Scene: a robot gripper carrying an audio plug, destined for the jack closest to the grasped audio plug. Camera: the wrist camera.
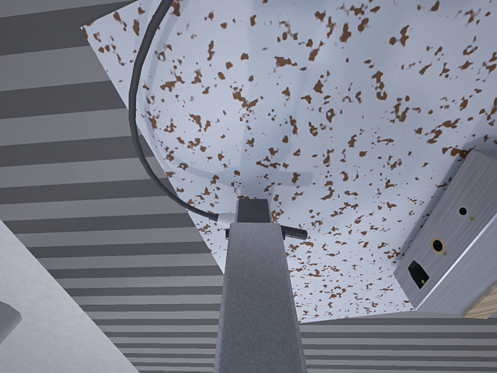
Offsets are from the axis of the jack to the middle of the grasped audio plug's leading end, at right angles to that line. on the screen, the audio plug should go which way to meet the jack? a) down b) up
a
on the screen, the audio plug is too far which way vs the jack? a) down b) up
b
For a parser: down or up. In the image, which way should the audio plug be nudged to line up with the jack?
down
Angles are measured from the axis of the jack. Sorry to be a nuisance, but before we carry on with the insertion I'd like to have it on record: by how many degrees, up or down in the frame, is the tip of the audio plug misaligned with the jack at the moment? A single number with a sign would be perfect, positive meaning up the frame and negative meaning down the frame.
-8°
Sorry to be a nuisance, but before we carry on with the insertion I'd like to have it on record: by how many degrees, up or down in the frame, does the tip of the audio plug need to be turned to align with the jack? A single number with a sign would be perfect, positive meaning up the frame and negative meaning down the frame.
+8°
